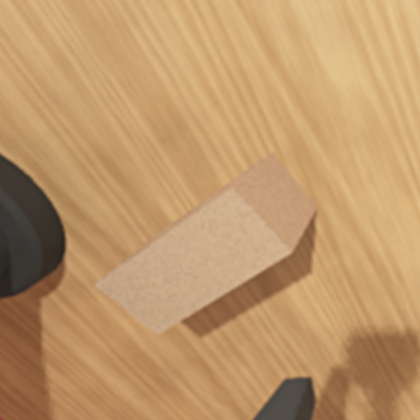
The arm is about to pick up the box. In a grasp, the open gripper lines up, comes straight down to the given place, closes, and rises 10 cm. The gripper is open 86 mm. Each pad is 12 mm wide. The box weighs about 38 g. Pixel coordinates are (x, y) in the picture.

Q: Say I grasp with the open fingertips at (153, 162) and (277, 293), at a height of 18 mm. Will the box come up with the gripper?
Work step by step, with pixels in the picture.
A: Way in: clear.
The fingers overlap it by 33 mm from their tips.
Width at the pads: 34 mm
Once gripped, the pads press on it head-on.
Weight: about 38 g
Center of mass: (215, 242), 0 mm horizontally from the middle of where it's gripped
The pads can hold that.
Answer: Yes.
